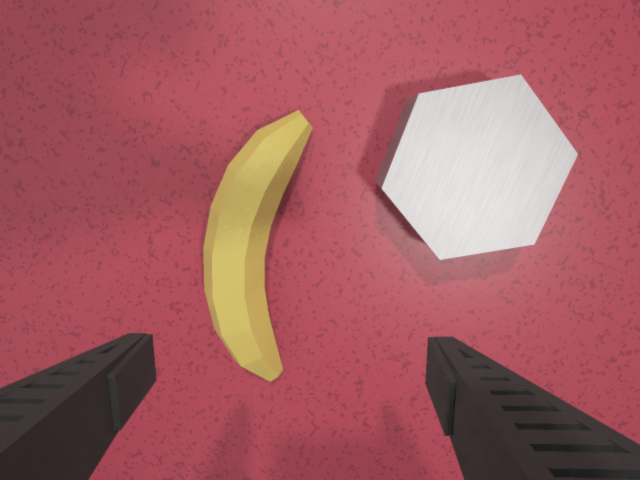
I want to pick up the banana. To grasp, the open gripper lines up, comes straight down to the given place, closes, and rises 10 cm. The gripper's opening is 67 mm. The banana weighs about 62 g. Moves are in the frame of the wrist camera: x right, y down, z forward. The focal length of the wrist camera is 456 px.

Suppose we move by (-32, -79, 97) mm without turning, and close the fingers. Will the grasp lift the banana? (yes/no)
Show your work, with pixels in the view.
Open fingertips: (160, 131) and (305, 131)
Their height above the table: 16 mm
Way in: clear.
The fingers overlap it by 6 mm from their tips.
They meet a corner or a slope.
That's too steep for friction to hold.
Answer: no

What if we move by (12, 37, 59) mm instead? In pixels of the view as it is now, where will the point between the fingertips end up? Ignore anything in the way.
(332, 416)

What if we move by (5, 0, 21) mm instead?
(312, 339)
